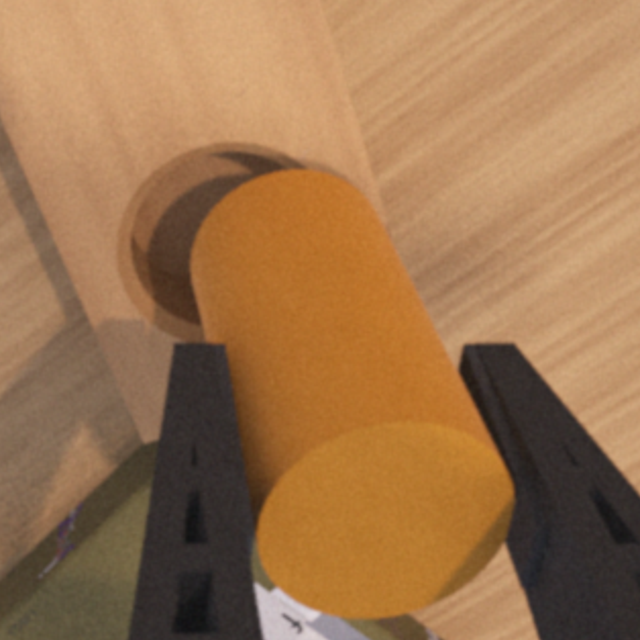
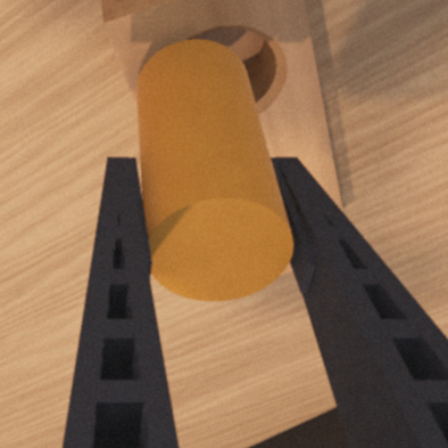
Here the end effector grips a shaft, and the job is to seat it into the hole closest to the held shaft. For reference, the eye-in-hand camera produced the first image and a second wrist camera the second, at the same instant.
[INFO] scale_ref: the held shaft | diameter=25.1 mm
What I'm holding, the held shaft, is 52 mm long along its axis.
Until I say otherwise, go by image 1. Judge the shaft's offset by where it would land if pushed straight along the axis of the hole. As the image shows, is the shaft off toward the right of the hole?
Yes

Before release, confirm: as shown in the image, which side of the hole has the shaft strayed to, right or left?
Right

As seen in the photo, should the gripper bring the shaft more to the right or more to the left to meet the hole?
It should bring it more to the left.

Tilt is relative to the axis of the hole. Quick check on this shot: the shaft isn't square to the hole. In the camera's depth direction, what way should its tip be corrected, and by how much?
Away from the camera, 5.4°

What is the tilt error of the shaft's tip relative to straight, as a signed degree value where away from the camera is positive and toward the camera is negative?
-5.4°
